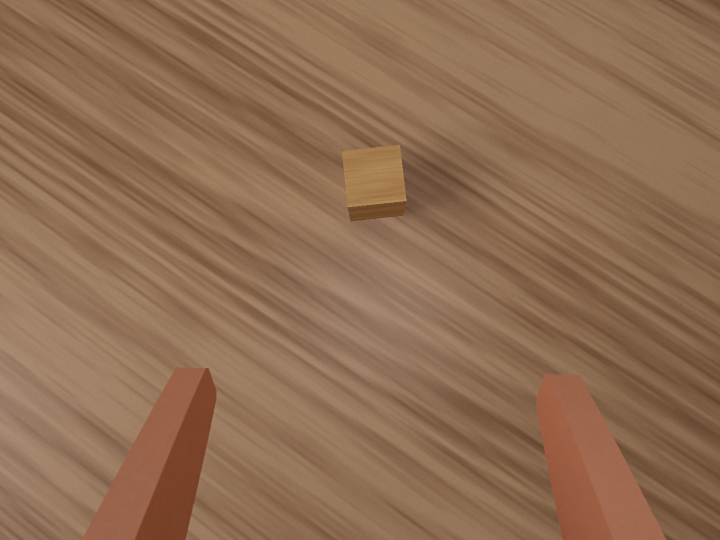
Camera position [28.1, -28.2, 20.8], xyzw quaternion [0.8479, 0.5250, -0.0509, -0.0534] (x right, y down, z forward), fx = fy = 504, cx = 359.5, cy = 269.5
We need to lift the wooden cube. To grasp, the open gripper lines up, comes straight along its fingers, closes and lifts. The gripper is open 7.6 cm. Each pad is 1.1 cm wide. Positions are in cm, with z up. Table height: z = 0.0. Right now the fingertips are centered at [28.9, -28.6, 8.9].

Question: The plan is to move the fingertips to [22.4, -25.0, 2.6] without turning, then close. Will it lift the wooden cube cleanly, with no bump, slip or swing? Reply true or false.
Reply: false
